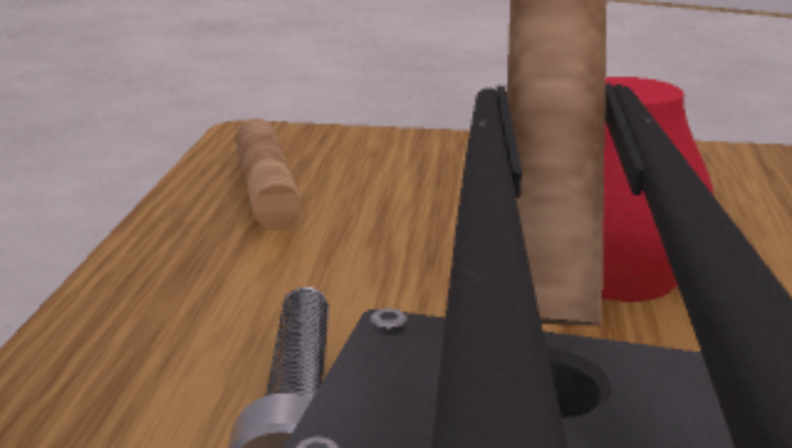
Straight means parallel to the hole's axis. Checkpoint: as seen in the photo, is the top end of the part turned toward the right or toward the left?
left

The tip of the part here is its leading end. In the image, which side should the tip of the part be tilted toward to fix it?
Left

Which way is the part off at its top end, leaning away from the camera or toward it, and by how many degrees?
Away from the camera, 32°

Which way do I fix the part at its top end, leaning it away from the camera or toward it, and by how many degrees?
Toward the camera, 32°
